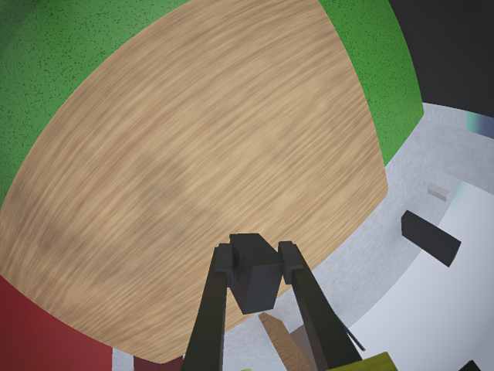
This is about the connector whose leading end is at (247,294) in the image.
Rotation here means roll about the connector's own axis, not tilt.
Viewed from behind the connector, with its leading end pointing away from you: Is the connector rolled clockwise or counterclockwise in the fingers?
counterclockwise

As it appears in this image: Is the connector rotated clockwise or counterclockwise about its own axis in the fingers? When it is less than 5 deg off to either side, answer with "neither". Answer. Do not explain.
counterclockwise

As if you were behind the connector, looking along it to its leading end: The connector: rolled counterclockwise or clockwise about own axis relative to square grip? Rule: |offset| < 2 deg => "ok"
counterclockwise
